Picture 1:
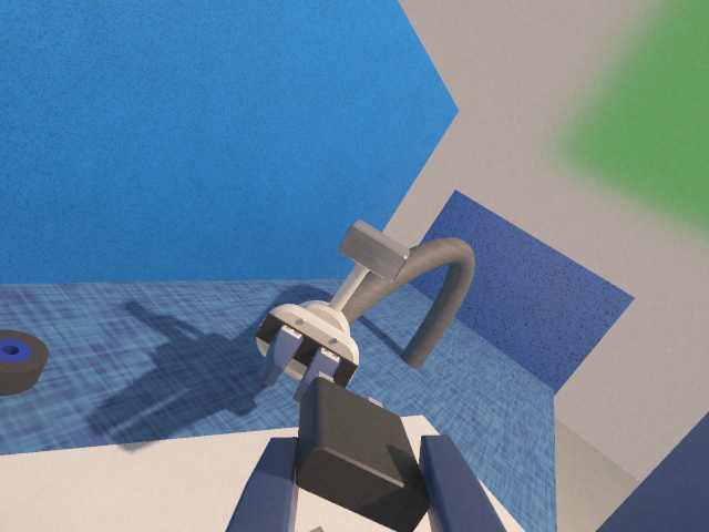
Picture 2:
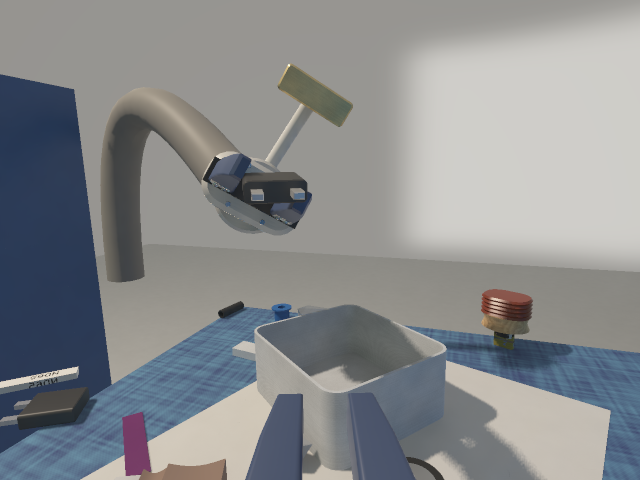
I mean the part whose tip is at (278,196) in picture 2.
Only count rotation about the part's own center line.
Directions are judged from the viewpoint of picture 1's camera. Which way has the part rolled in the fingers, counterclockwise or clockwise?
clockwise
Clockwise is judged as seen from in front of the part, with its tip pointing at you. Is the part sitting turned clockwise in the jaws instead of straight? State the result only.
no
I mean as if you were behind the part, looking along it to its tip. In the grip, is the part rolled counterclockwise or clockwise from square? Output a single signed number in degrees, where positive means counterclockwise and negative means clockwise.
-31
